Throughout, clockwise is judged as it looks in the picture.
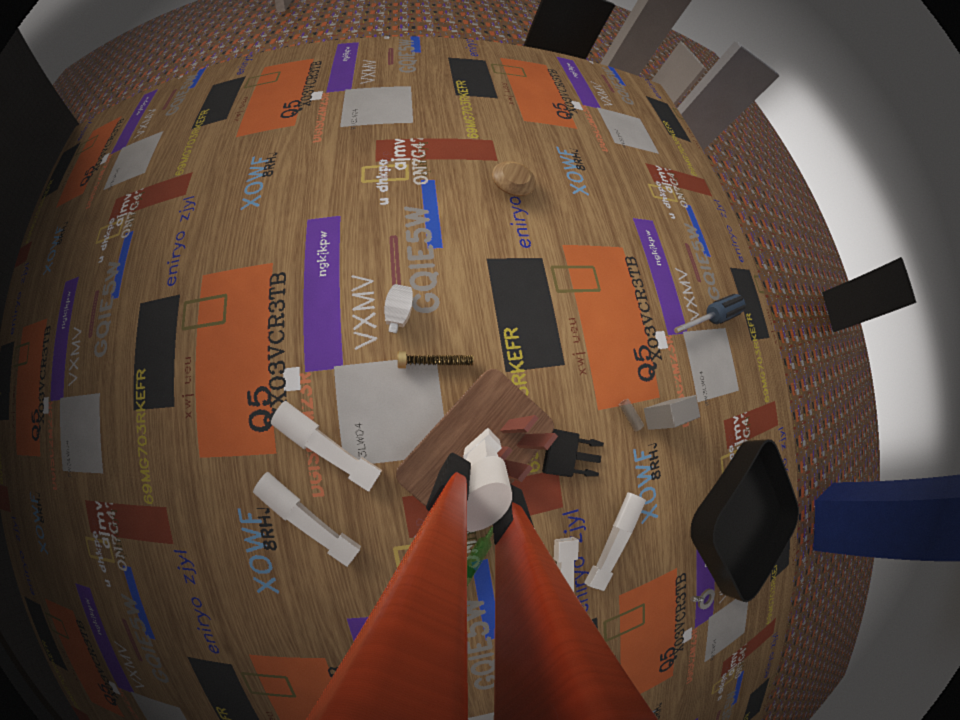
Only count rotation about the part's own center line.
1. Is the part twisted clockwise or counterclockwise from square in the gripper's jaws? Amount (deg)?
clockwise, 17°
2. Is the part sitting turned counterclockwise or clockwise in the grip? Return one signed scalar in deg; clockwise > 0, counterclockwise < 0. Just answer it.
17
